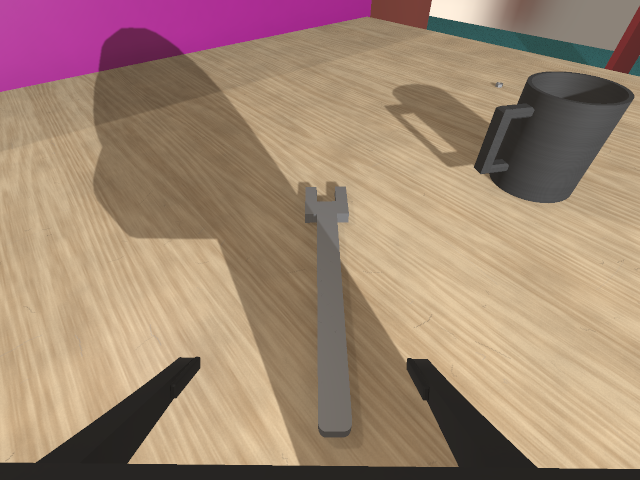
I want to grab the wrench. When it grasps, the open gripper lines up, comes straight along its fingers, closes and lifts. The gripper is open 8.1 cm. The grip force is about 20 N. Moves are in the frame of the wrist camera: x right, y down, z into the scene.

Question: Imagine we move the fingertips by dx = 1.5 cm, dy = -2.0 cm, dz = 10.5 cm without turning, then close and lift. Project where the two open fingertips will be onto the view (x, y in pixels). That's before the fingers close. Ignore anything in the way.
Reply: [274, 278] and [387, 279]

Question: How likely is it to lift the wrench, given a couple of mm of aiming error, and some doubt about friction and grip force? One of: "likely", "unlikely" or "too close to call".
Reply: too close to call

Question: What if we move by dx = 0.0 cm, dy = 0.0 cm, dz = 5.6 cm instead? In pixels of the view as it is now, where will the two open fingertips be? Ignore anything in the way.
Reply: [236, 325] and [380, 325]

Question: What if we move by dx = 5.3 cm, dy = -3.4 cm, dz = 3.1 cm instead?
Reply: [331, 268] and [497, 269]
